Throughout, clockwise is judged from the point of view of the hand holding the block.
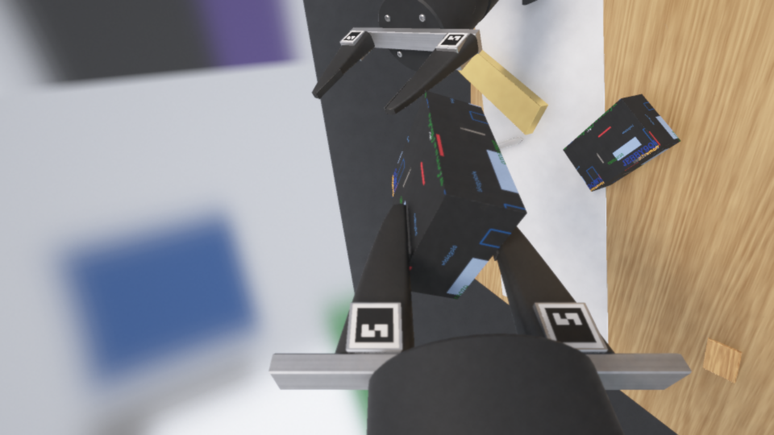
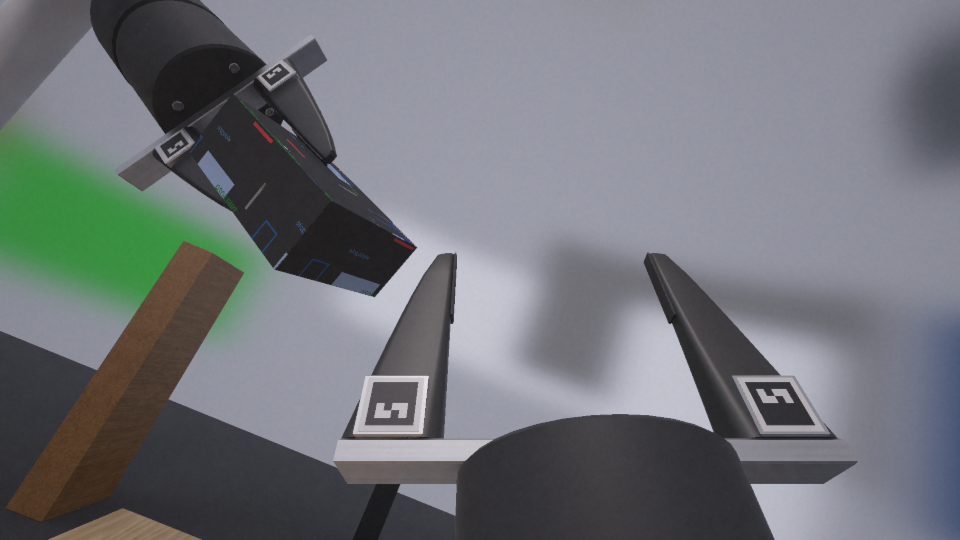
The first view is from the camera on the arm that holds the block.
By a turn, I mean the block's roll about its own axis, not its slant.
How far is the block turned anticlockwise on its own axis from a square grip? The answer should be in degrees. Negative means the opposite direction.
-16
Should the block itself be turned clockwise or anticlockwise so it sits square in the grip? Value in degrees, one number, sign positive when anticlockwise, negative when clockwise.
16
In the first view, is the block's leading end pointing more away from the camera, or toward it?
Away
